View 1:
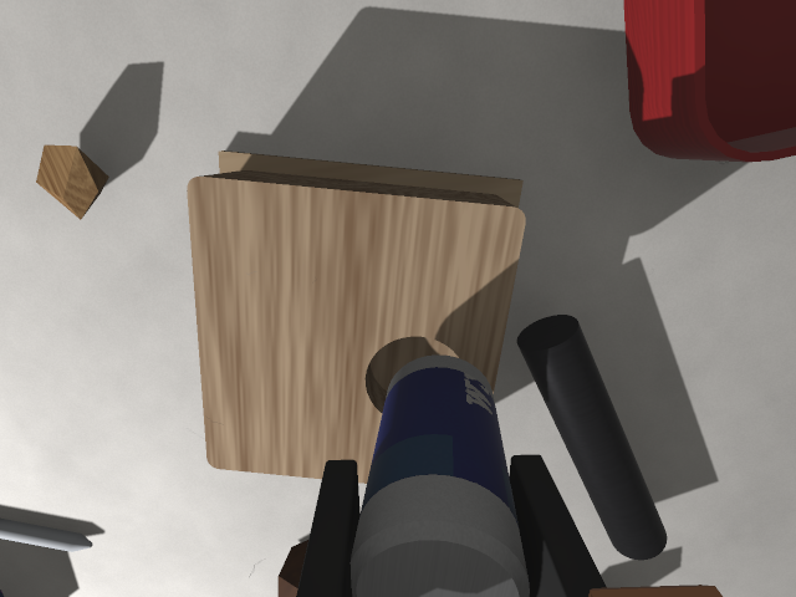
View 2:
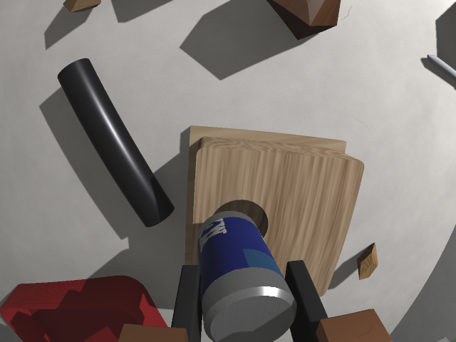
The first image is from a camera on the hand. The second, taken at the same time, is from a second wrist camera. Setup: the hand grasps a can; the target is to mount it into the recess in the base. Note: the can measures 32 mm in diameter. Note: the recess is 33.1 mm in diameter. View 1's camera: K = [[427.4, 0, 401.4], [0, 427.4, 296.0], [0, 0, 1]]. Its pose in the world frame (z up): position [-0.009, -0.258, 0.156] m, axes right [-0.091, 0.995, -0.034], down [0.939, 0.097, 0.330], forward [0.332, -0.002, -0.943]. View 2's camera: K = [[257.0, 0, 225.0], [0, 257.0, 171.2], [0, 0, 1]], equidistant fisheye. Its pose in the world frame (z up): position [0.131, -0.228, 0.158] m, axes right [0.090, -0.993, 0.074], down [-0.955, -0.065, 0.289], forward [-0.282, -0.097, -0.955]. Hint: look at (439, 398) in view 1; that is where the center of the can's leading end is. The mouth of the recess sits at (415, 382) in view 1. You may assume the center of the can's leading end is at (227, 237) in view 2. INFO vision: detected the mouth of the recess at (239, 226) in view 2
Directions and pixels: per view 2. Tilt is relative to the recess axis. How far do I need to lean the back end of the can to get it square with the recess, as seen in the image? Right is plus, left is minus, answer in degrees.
-3°
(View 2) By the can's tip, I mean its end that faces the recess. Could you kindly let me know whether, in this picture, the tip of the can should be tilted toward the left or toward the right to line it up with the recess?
The tip should be tilted toward the right.
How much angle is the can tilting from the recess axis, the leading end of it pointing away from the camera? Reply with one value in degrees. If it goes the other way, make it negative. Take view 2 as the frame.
+1
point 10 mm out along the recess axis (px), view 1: (415, 399)
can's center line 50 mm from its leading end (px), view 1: (437, 545)
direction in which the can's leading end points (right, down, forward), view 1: [0.09, -0.35, 0.93]
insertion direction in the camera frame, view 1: [0.03, -0.33, 0.94]
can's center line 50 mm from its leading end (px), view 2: (246, 304)
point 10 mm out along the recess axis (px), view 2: (241, 236)
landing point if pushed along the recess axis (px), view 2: (226, 228)
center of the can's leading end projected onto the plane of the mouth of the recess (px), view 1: (438, 381)
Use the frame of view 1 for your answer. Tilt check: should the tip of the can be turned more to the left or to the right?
left
